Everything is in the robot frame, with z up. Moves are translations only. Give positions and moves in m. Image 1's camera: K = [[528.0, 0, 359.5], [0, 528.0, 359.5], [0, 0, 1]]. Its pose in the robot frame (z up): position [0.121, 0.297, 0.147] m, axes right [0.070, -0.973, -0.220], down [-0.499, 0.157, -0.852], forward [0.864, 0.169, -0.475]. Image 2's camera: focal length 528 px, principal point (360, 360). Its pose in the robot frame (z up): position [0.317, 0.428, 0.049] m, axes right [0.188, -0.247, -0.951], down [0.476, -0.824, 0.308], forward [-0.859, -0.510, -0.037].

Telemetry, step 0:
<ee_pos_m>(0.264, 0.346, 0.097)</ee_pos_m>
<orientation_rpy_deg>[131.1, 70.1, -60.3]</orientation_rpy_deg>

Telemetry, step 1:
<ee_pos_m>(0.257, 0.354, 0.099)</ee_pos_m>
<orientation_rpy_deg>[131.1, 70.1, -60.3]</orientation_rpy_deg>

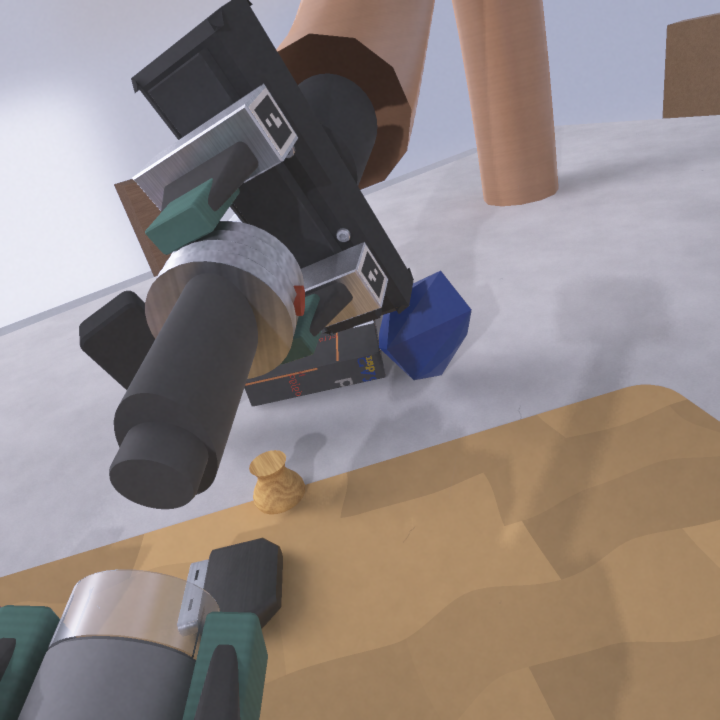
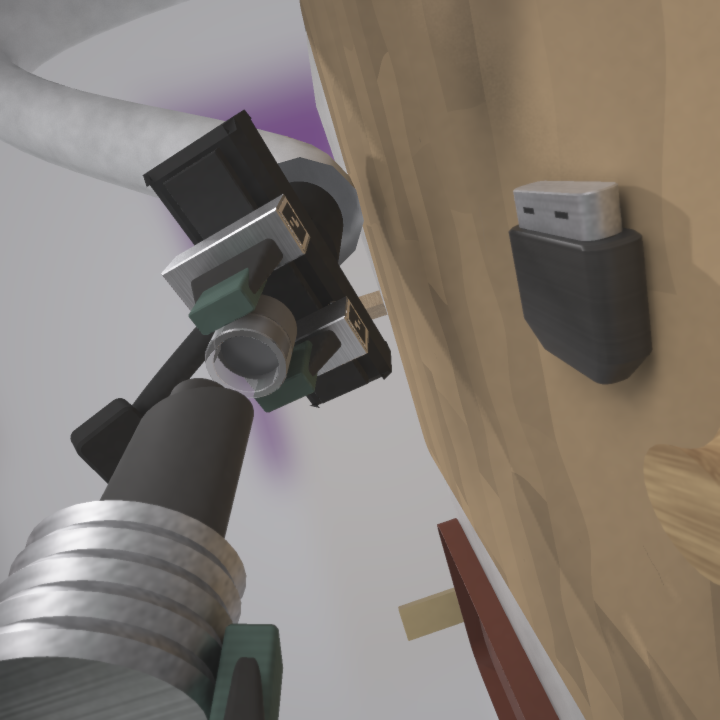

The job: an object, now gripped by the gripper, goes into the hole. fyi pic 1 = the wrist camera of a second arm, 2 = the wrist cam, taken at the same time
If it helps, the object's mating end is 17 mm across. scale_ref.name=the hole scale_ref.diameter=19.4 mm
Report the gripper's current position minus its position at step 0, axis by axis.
(-0.007, 0.008, 0.002)
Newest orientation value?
[131.1, 70.1, -60.3]
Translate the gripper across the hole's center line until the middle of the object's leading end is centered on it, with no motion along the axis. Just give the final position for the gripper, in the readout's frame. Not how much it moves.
(0.258, 0.352, 0.092)
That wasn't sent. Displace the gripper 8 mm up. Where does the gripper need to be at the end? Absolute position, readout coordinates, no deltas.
(0.257, 0.354, 0.107)
